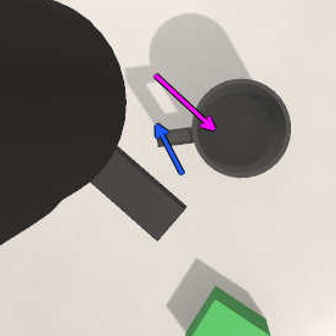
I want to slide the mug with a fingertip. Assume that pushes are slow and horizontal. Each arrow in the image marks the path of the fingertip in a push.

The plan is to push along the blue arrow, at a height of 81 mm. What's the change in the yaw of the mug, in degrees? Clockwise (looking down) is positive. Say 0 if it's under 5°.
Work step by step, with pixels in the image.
The push goes from (181, 172) to (157, 126).
In the image, it goes mostly up.
The center of mass is at (230, 130).
The push's line passes left of the center of mass.
Pushing up, left of the center of mass, turns it clockwise.
Answer: 22
